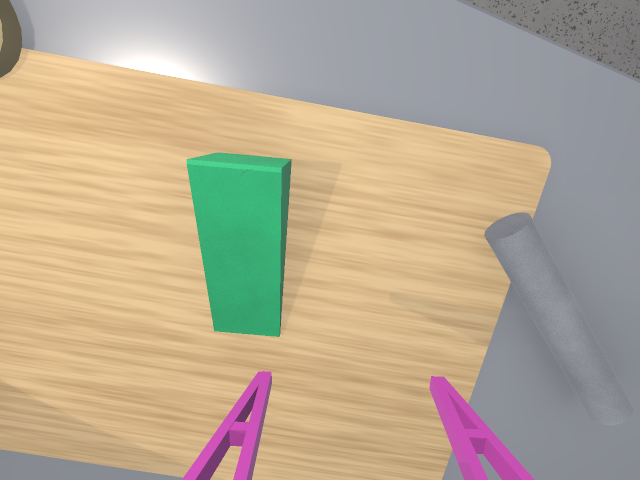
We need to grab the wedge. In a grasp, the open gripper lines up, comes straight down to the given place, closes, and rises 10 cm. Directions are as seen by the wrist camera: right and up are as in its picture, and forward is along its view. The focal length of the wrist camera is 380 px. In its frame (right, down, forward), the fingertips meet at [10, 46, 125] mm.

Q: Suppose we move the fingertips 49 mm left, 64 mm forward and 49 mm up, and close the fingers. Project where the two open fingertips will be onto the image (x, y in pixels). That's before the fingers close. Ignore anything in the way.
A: [189, 233] and [293, 235]

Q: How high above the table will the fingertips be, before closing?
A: 21 mm

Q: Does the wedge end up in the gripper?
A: Yes.

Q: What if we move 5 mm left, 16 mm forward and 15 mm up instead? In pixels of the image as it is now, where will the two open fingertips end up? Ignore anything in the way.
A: [263, 322] and [403, 326]

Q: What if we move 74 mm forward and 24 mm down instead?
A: [289, 372] and [389, 375]
